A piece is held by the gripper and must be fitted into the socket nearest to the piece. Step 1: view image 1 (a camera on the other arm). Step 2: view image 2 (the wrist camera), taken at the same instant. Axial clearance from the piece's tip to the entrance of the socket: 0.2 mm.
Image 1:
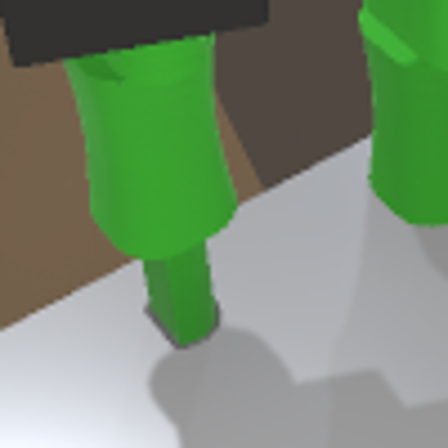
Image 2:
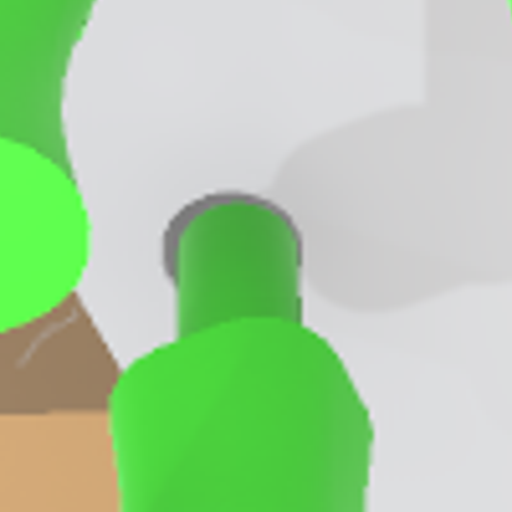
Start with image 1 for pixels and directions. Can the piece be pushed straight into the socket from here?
Yes. It's lined up and straight, so push it straight in.
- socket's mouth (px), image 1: (180, 317)
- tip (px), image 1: (182, 318)
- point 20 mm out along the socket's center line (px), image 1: (158, 190)
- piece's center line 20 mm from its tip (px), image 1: (161, 193)
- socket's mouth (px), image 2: (231, 252)
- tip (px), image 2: (237, 251)
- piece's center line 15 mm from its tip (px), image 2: (240, 390)
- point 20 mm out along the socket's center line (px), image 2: (231, 443)
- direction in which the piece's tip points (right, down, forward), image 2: [-0.02, -0.58, 0.81]
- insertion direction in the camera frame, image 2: [-0.01, -0.59, 0.81]
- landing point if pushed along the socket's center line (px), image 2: (237, 250)
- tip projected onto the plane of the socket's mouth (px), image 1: (182, 319)
